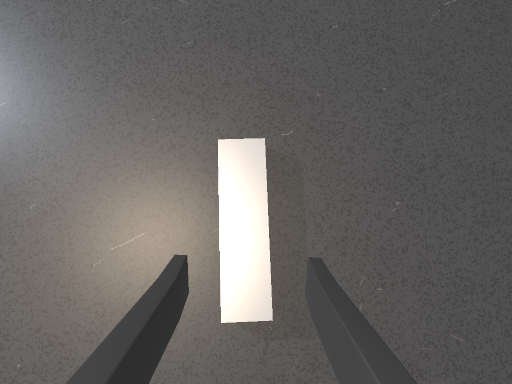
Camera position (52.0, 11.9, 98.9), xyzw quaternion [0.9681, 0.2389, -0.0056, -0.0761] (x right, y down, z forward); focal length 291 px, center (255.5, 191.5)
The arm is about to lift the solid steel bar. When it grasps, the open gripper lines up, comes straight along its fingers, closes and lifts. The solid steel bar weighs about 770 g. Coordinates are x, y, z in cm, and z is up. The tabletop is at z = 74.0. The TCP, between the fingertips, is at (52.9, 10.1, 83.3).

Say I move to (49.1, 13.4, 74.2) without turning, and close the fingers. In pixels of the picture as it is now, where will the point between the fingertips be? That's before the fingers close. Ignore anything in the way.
(227, 204)

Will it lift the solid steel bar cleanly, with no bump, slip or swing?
No

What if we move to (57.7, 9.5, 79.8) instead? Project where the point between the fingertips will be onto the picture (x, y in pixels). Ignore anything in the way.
(312, 313)

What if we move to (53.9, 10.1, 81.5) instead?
(262, 279)

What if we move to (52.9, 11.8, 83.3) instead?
(262, 245)

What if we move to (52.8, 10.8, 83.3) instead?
(252, 261)
